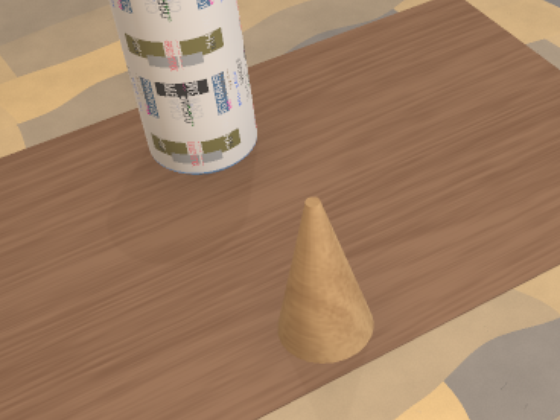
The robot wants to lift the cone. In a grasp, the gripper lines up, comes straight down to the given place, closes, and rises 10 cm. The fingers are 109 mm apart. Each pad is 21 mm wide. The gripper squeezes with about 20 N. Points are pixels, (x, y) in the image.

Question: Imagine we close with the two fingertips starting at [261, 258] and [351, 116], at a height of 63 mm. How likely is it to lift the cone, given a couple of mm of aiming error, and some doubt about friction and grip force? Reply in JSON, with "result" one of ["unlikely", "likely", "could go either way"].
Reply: {"result": "unlikely"}
